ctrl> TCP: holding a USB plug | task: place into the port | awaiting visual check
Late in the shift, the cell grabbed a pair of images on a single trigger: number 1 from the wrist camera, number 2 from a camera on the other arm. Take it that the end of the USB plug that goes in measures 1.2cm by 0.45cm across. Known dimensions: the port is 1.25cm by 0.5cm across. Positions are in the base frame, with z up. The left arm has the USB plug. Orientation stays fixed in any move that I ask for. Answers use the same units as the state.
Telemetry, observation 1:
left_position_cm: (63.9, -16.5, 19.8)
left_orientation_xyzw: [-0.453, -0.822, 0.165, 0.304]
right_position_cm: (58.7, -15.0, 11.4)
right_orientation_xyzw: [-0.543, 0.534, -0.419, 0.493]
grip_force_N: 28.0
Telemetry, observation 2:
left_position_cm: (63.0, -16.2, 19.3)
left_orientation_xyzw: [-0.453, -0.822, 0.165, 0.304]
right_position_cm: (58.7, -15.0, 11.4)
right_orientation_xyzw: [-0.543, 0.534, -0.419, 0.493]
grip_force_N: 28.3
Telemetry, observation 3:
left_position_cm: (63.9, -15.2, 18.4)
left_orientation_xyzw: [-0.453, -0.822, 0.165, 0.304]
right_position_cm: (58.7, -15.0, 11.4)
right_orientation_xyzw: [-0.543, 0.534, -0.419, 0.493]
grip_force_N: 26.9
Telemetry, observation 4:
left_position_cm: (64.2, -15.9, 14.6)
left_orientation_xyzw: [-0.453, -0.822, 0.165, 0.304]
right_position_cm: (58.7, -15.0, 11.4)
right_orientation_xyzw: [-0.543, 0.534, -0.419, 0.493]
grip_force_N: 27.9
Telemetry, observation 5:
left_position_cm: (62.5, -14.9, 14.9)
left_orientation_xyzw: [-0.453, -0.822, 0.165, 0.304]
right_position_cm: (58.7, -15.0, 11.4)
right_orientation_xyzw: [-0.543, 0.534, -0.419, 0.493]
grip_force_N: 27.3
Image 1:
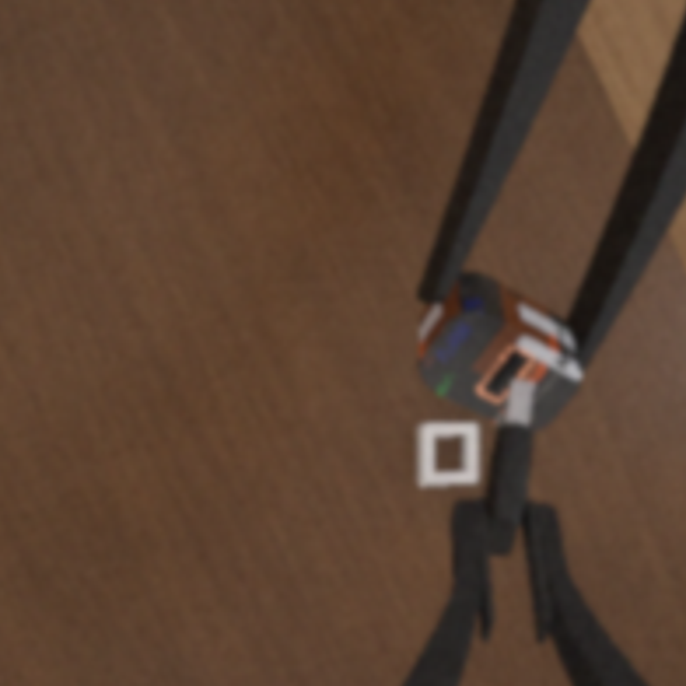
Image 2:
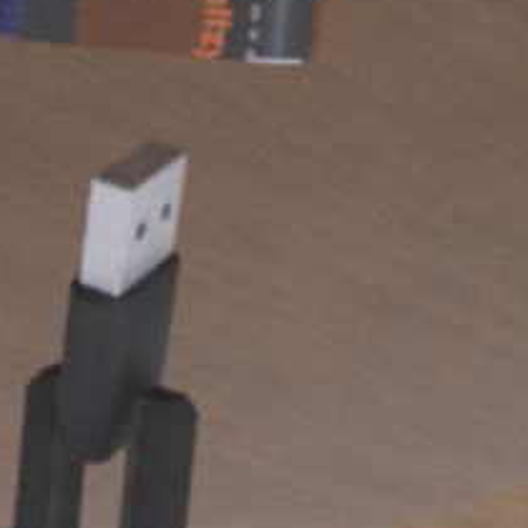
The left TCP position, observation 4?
(64.2, -15.9, 14.6)
